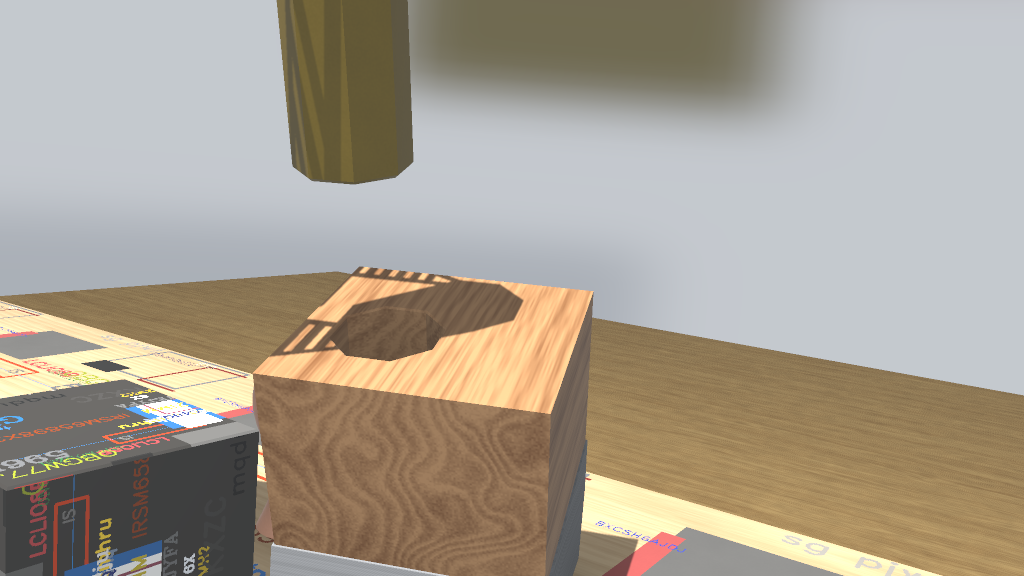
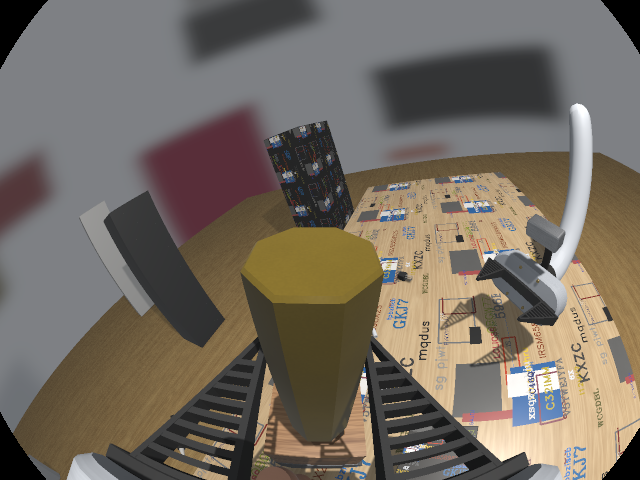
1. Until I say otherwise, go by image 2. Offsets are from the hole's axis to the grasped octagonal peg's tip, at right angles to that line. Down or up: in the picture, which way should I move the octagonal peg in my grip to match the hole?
up

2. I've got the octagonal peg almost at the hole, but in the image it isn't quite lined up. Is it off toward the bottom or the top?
bottom

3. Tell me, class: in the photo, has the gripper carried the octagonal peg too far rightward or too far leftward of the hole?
It has carried it too far leftward.

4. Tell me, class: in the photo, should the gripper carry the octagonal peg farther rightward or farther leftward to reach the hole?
It should carry it farther rightward.

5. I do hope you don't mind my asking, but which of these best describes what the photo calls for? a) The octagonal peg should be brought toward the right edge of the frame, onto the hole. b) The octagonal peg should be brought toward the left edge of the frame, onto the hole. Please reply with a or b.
a
